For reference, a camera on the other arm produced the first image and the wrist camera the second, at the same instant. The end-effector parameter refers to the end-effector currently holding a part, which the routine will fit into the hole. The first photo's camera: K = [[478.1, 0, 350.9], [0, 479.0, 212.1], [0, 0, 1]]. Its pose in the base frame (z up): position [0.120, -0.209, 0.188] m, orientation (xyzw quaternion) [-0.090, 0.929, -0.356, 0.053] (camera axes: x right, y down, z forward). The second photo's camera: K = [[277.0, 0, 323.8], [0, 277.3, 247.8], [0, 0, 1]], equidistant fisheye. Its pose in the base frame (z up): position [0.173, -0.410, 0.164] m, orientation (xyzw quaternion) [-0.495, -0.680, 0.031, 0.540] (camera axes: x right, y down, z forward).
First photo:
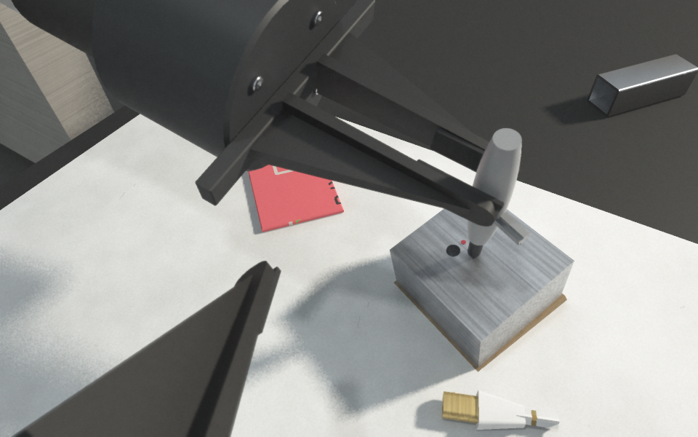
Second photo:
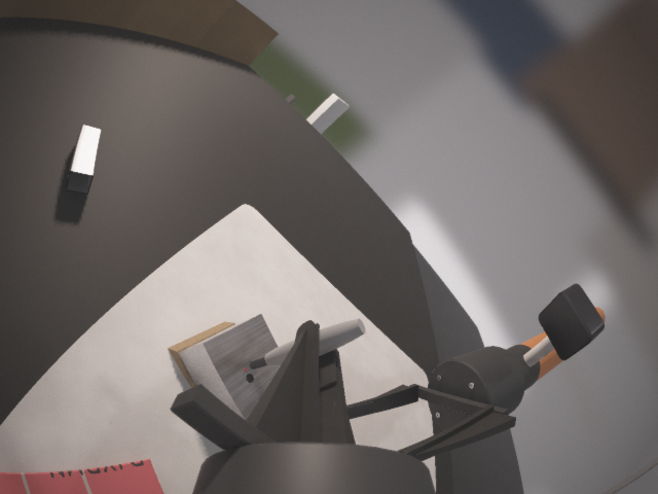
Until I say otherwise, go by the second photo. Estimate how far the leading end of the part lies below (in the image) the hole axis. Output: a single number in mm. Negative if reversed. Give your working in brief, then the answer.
Tip at [252, 365], hole at [250, 378]
Gap along the axis ≈ 0.5 mm
Pushed straight in, it lands at [252, 365]
Its miss has a component of 12.0 px toward the top of the picture
Scale that way ≈ 1.7 px/mm
Offset = 12.0 / 1.7 = 7.1 mm
Final answer: -7.1
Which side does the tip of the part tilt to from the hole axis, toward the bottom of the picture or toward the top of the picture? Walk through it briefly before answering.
Tip at [252, 365]
50 mm back along its center line: [324, 340]
If it were straight, that would be at [320, 347]
The difference has a component of 5.2 px toward the top of the picture
At about 2.03 px/mm, that's 5.2 / 2.03 = 2.6 mm
Its tail end leans asin(2.6 / 50) = 3° that way, so its tip points toward the bottom of the picture
Final answer: Down
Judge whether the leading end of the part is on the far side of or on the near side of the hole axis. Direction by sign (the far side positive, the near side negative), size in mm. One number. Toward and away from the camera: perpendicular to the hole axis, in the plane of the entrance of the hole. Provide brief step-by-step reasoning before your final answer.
The second photo: tip at [252, 365], hole at [250, 378]
The first photo: tip at [473, 251], hole at [453, 250]
Let g be the gap along the axis, d the offset away from the second photo's camera, and s the offset downward in the second photo
s ≈ -7.1 mm
In the second photo it looks 3.2 mm out along the axis: 0.64 g + 0.77 d + 0.03 s = 3.2
In the first photo it looks -0.4 mm out along the axis: 0.51 g - 0.78 d - 0.35 s = -0.4
Solving: g = 0.5 mm, d = 4.0 mm
Final answer: 4.0
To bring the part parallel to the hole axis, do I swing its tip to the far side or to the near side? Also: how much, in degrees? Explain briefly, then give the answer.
If it were straight, the part would be seen about 41° from end-on
It's seen about 48° from end-on
Its tail end leans 48 - 41 = 7° to the far side, so its tip points to the near side
Final answer: Far side, 7°
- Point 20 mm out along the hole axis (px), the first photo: [452, 222]
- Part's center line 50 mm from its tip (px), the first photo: [494, 181]
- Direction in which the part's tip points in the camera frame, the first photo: [0.09, 0.50, 0.86]
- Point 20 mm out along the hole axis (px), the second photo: [273, 373]
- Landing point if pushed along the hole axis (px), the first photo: [473, 252]
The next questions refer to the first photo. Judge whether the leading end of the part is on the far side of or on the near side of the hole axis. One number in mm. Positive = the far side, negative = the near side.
-0.5
